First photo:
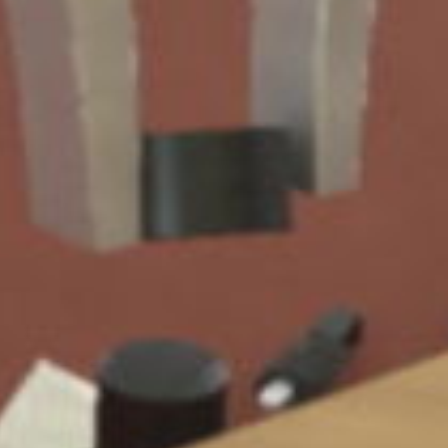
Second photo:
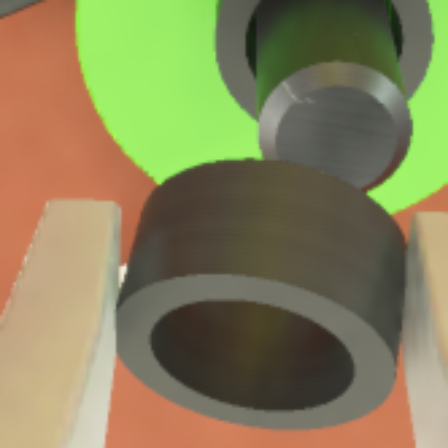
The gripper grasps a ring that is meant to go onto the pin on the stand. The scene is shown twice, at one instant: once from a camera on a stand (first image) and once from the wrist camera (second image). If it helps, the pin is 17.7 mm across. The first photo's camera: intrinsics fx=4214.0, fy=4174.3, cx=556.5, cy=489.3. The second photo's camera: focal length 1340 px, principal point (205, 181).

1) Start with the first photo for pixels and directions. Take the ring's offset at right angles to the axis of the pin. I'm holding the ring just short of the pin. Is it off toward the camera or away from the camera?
It's off away from the camera.
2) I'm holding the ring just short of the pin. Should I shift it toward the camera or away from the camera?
I should shift it toward the camera.
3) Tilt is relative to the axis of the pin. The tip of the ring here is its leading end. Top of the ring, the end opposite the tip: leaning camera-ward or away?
Away
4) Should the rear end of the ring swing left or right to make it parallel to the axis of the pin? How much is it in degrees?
7° right
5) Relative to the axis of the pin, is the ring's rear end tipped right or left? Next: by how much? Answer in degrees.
7° left
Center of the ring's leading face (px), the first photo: (187, 237)
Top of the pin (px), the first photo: (163, 358)
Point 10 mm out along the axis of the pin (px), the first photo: (166, 291)
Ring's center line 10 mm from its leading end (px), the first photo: (182, 164)
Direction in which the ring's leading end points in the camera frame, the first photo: [0.07, 1.00, 0.06]
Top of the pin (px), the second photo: (335, 141)
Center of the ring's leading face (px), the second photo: (273, 243)
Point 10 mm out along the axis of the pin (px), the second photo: (341, 184)
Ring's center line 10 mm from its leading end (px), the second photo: (257, 324)
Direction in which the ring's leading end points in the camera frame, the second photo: [0.18, -0.78, 0.60]
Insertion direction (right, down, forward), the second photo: [0.03, -0.49, 0.87]
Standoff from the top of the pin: 14.4 mm
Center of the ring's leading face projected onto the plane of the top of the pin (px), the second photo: (270, 176)
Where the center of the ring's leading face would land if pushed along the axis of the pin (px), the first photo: (182, 334)
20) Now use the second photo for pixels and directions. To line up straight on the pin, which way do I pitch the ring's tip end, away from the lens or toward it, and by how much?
Away from the lens, 22°
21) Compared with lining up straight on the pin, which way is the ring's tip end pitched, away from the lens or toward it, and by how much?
Toward the lens, 22°
